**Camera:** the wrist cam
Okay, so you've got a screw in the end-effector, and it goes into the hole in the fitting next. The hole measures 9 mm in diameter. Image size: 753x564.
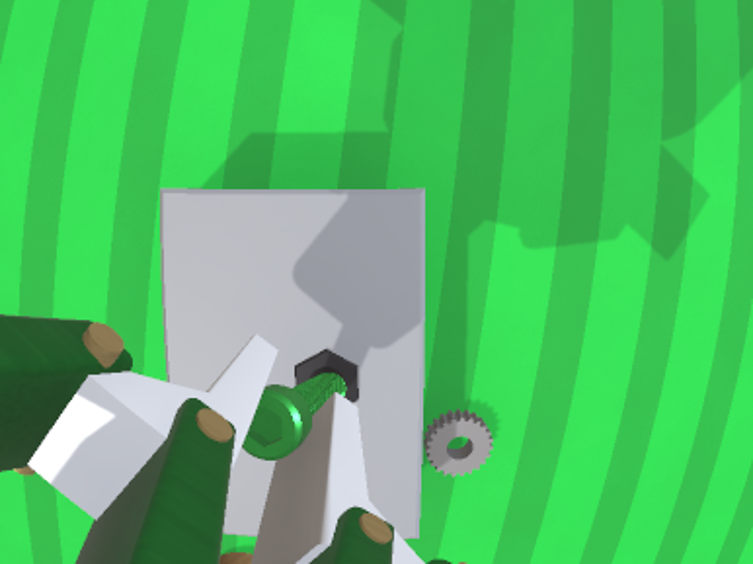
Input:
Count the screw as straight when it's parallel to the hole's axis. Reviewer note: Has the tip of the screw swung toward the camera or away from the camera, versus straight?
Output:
The tip has swung 9° away from the camera.
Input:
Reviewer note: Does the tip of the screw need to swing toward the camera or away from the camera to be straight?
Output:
The tip needs to swing 9° toward the camera.
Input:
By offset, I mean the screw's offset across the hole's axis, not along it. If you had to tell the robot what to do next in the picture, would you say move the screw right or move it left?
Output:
I'd say move it left.
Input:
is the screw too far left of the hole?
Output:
no
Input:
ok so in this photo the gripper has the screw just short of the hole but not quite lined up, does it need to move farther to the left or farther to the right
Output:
farther to the left
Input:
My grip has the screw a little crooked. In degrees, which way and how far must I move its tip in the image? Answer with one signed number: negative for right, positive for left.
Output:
13°
